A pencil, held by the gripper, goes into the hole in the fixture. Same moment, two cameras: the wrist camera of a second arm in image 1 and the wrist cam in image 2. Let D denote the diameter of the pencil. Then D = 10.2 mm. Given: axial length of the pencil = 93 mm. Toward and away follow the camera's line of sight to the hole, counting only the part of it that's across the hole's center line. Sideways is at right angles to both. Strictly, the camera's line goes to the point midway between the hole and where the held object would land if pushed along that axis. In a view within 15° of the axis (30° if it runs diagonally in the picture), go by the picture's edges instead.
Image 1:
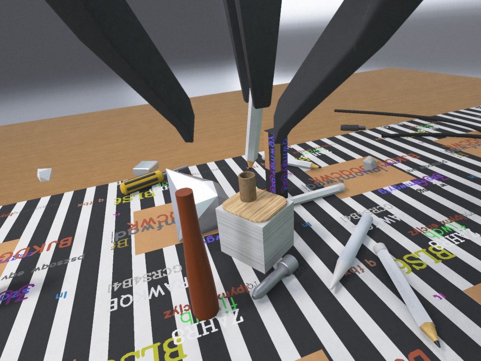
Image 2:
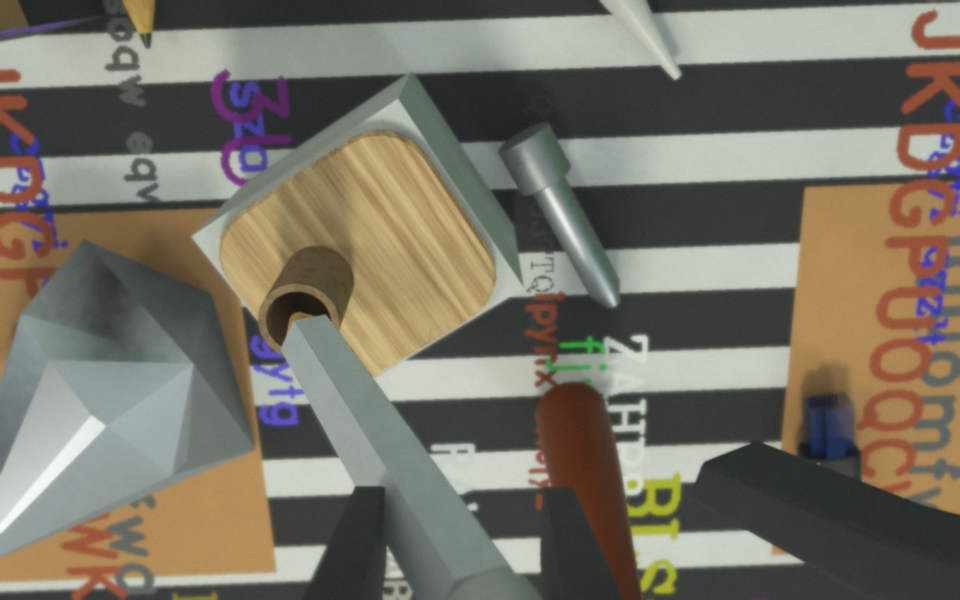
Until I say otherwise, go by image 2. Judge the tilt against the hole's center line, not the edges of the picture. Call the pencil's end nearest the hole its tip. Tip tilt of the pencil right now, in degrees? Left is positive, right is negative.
+20°
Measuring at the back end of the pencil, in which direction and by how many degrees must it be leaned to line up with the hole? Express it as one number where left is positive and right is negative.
+20°
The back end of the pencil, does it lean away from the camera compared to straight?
No
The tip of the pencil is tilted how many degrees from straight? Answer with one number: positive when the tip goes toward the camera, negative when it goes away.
-11°
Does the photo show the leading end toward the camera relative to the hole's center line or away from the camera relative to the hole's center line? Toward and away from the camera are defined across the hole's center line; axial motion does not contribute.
toward
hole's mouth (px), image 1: (246, 175)
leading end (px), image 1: (250, 169)
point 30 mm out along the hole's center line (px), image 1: (243, 141)
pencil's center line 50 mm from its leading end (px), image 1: (254, 121)
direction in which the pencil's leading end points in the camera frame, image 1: [-0.04, 0.66, 0.75]
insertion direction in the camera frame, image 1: [0.08, 0.89, 0.46]
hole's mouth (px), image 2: (298, 322)
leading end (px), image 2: (294, 314)
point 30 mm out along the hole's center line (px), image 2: (263, 397)
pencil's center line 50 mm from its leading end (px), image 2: (378, 447)
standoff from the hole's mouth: 4.9 mm
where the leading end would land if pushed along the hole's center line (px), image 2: (298, 304)
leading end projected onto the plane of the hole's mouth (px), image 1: (250, 174)
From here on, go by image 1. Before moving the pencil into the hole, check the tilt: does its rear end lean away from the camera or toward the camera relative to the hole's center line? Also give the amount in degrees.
toward, 21°
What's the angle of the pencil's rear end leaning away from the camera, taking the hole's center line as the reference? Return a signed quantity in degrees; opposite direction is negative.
-21
